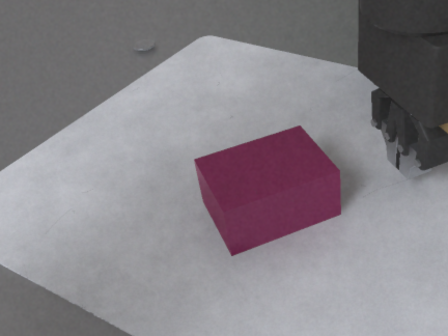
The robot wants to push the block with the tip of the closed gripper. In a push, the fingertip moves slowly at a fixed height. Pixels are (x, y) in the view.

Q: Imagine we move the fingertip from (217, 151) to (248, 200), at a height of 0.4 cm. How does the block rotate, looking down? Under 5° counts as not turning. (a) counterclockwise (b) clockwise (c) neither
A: a
